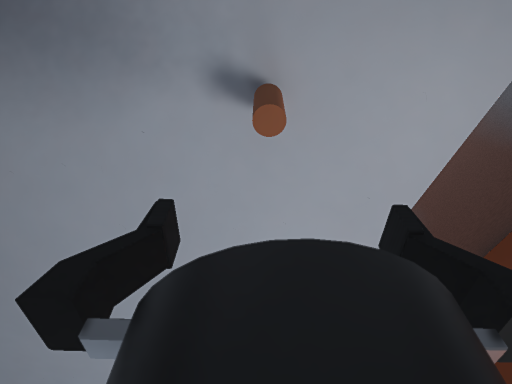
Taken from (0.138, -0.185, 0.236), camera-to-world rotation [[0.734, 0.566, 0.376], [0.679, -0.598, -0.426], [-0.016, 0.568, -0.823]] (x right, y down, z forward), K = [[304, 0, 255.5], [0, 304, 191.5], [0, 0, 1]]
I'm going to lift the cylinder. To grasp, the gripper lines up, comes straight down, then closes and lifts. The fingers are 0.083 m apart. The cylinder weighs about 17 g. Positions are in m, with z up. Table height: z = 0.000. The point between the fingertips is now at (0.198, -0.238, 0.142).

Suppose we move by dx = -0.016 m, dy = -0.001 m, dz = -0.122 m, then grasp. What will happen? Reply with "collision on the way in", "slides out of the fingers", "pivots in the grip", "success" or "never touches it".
success
